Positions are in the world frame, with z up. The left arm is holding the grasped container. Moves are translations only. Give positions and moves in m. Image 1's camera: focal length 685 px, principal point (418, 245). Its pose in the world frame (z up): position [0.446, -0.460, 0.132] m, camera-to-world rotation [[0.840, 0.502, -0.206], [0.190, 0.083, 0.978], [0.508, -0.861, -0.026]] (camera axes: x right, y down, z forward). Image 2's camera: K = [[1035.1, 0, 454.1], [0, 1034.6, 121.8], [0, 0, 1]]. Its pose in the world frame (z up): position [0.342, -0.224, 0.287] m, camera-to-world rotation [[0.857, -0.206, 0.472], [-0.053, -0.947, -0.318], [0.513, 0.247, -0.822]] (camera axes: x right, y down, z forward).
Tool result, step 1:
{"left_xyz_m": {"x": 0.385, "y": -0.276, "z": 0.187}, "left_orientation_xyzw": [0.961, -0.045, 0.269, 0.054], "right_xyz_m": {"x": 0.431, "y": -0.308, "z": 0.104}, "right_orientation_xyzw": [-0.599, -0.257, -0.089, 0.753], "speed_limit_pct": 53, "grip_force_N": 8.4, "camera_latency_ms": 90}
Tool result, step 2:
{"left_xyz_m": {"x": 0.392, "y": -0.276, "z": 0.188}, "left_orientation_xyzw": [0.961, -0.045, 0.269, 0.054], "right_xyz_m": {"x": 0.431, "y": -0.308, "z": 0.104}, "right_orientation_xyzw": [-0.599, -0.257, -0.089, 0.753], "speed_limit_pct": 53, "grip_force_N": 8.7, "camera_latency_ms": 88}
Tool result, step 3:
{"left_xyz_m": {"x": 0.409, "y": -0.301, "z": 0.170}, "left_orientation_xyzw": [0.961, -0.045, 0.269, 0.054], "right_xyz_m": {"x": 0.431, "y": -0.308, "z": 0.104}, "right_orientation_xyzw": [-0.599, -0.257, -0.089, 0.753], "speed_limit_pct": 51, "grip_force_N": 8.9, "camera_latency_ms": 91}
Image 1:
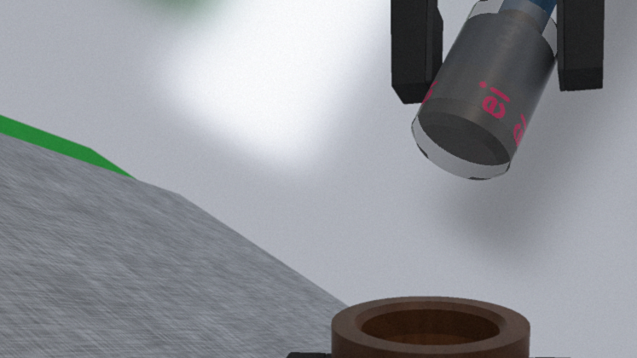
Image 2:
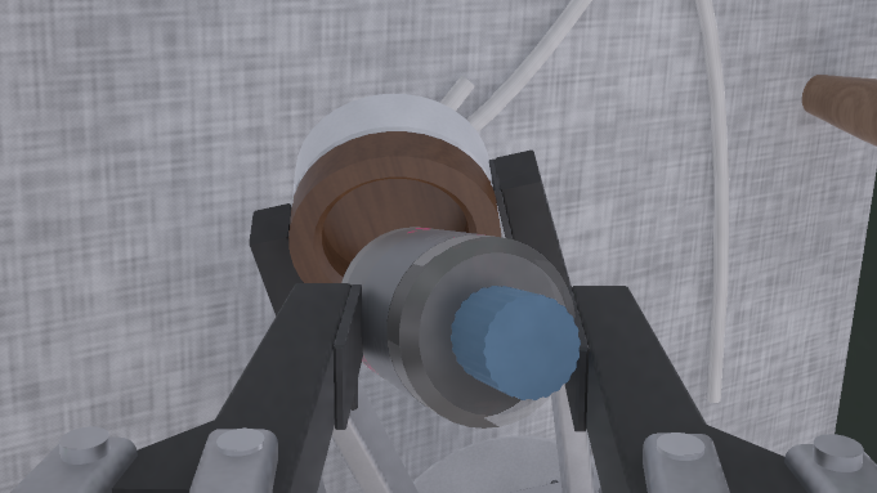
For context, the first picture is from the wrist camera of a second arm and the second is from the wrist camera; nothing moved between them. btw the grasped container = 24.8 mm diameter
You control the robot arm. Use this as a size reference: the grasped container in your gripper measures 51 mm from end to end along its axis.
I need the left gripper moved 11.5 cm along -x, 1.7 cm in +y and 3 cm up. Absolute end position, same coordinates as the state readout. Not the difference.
{"x": 0.294, "y": -0.284, "z": 0.200}

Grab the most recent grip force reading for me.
8.9 N
